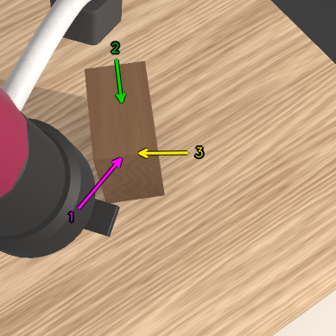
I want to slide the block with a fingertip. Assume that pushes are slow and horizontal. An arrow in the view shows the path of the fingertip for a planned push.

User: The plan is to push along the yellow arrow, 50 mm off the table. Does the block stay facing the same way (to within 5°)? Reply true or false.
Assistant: false

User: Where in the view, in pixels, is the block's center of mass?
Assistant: [125, 133]

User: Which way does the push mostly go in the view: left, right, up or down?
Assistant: left

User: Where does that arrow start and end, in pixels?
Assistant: From [187, 152] to [139, 153]
